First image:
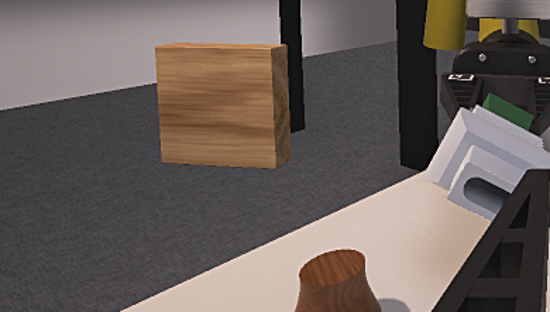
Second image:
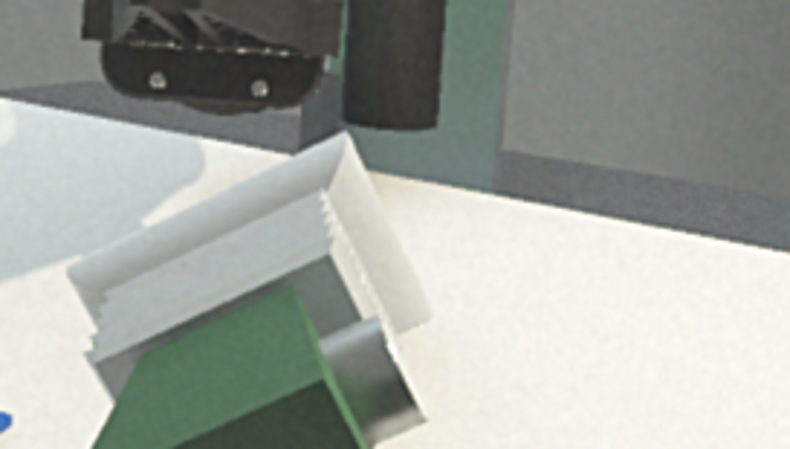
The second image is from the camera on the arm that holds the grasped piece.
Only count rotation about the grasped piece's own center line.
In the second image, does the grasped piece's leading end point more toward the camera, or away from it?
Away
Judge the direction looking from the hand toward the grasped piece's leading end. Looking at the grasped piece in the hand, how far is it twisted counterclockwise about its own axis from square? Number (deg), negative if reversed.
26
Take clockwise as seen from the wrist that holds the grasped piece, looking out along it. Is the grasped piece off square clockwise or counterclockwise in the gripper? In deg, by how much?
26 deg counterclockwise
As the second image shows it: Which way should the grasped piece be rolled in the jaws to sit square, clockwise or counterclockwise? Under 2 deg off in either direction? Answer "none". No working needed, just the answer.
Clockwise
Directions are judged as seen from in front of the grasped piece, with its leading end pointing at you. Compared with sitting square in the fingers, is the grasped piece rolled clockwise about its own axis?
Yes
